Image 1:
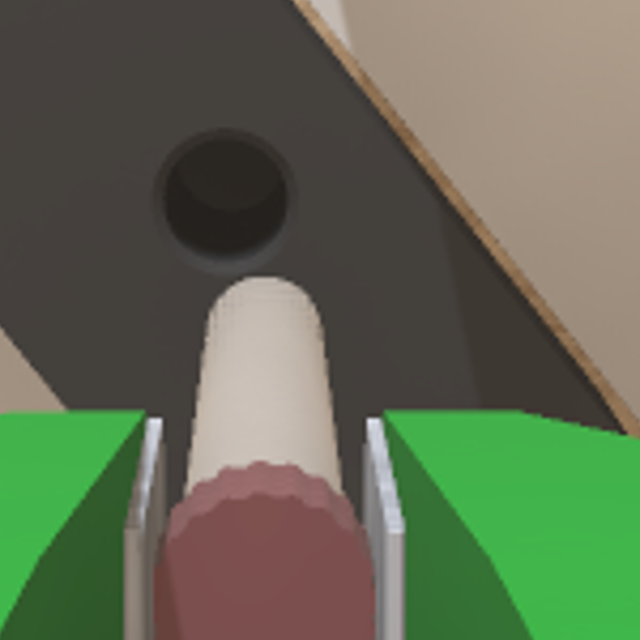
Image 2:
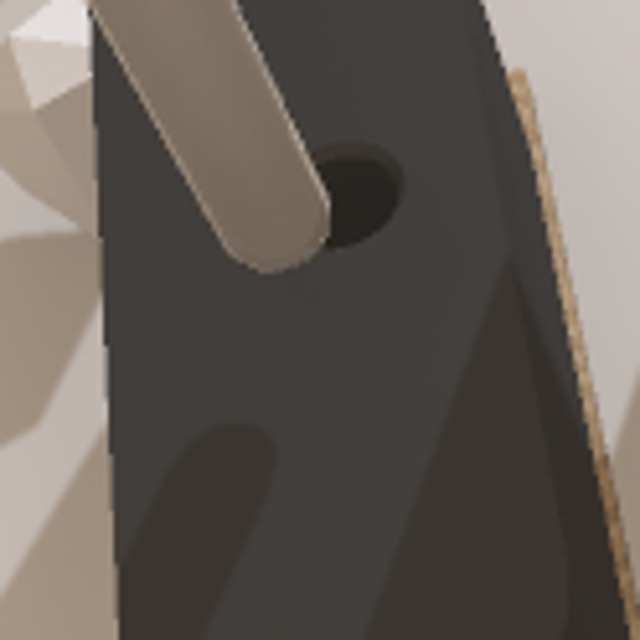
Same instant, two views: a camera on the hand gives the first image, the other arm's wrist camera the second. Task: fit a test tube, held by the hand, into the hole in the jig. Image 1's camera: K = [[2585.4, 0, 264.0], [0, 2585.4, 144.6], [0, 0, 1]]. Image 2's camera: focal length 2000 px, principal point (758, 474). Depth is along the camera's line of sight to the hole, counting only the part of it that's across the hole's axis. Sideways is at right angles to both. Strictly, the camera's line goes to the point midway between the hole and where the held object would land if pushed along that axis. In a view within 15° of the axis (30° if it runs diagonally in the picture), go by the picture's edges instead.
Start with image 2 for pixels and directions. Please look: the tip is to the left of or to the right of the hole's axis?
Left
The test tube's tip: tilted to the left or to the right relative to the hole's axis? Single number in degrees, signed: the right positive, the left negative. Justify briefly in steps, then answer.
Tip at (280, 230)
20 mm back along its center line: (183, 41)
If it were straight, that would be at (183, 41)
The difference has a component of 0.0 px to the right
At about 15.4 px/mm, that's 0.0 / 15.4 = 0.0 mm
Its tail end leans asin(0.0 / 20) = 0° that way
So: 0
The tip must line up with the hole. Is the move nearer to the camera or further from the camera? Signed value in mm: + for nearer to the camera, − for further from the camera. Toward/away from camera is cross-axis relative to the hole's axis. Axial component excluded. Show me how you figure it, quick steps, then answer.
Tip at (280, 230), hole at (337, 195)
Gap along the axis ≈ 7.1 mm
Pushed straight in, it lands at (310, 287)
Its miss has a component of 72.8 px nearer to the camera
Scale that way ≈ 9.61 px/mm
Offset = 72.8 / 9.61 = 7.6 mm
So: -7.6
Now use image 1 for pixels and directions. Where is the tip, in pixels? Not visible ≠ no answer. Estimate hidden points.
(264, 331)
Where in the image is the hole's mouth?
(225, 202)
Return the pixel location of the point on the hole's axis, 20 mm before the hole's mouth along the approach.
(220, 238)
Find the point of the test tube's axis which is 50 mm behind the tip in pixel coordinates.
(263, 491)
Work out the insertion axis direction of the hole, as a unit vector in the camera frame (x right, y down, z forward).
[0.00, -0.10, 0.99]
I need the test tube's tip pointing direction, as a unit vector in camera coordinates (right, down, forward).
[0.00, -0.10, 0.99]
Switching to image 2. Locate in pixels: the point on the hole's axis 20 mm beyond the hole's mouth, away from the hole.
(254, 16)
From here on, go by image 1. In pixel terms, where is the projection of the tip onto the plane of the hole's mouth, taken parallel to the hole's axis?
(264, 315)
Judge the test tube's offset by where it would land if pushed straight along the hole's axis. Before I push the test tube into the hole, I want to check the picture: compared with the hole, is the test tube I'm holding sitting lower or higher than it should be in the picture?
lower
